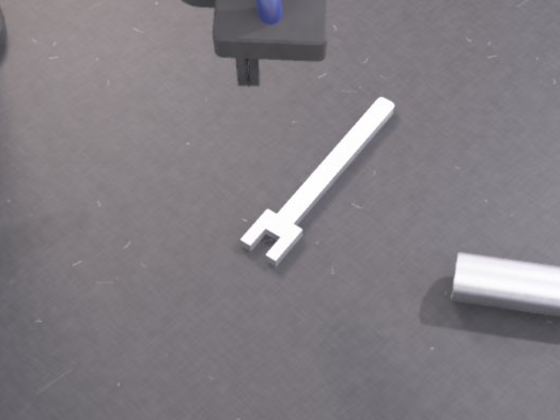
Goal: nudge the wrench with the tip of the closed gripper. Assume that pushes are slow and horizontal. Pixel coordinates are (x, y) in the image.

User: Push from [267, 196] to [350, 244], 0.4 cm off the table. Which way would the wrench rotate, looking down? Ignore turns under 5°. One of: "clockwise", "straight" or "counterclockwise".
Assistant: counterclockwise

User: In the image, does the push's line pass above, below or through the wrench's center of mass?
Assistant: Below it
